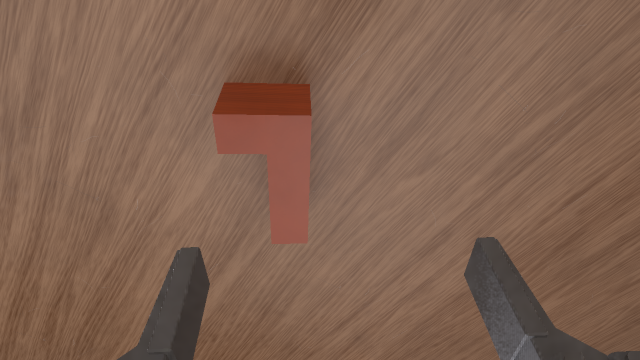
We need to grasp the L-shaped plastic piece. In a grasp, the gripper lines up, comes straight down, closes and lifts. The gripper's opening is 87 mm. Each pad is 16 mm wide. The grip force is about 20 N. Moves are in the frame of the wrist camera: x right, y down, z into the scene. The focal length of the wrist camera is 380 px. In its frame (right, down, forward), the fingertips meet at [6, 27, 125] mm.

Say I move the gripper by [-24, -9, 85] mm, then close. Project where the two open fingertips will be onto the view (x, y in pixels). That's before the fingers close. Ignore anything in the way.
[208, 215] and [366, 210]

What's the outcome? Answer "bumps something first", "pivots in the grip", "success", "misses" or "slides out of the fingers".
success
